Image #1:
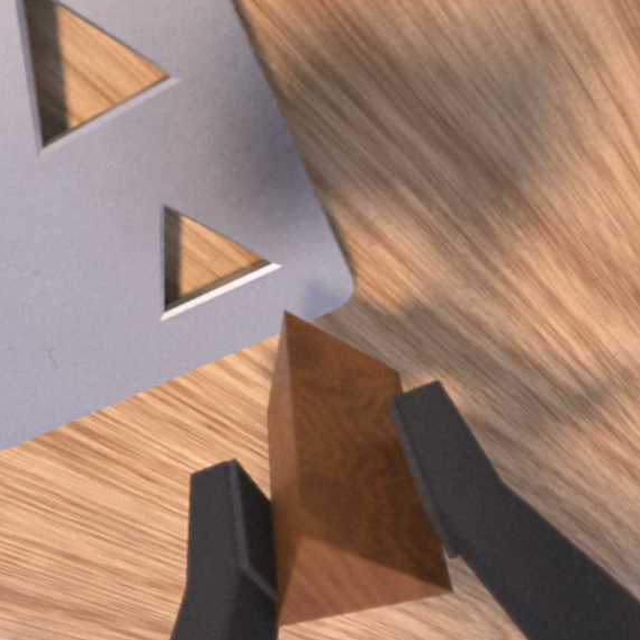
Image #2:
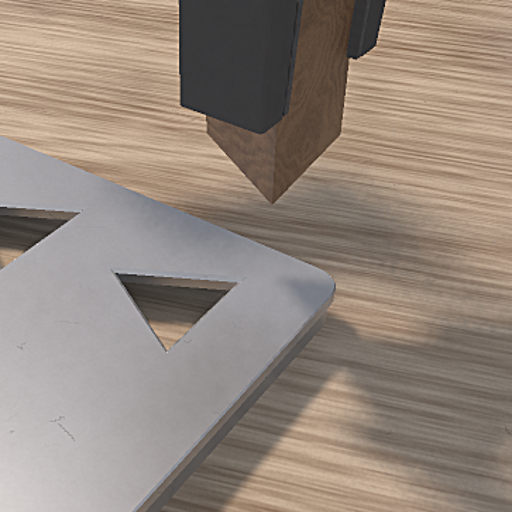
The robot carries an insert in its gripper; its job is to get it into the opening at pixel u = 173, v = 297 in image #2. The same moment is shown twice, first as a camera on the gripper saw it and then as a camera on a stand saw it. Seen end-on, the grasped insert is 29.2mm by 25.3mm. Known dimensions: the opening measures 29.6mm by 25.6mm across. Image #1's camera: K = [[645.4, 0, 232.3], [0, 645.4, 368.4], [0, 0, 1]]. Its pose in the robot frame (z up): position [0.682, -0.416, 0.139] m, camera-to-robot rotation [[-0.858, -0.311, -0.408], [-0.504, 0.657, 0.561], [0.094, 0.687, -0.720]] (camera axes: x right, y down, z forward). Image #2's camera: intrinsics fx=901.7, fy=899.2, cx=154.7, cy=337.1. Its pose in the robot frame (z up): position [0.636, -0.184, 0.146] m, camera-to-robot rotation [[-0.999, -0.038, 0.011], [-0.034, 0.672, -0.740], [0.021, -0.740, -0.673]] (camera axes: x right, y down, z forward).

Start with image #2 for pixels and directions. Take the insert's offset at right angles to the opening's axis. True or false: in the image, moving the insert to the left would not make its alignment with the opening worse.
True
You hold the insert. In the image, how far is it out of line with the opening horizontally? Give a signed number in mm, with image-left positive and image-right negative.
-19.1 mm
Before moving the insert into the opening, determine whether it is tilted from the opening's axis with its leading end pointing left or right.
right
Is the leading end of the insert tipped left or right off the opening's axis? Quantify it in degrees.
4° right
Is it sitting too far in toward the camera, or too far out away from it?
Too far out away from it
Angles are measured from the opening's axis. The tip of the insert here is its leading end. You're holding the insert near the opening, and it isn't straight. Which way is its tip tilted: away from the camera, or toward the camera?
away
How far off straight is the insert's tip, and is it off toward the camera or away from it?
4°, away from the camera
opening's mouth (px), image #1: (201,265)
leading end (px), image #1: (316,367)
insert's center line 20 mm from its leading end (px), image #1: (326,446)
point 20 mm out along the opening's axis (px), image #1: (206,320)
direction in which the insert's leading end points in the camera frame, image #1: [0.00, -0.71, 0.70]
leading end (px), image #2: (272,156)
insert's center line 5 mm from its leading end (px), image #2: (273,136)
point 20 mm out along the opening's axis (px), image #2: (176,226)
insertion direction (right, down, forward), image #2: [-0.02, 0.74, 0.67]
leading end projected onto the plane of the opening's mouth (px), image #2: (257,278)
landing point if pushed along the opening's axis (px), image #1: (290,271)
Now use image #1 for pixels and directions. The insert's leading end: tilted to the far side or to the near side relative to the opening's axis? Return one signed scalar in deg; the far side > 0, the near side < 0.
-1
